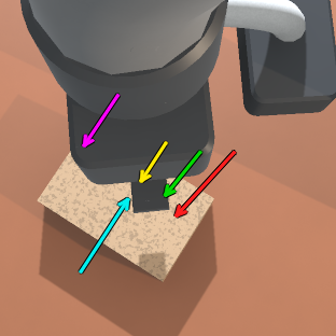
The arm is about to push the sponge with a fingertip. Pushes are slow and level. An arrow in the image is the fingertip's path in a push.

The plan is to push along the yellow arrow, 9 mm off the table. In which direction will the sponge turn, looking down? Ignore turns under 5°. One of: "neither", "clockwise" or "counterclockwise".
neither
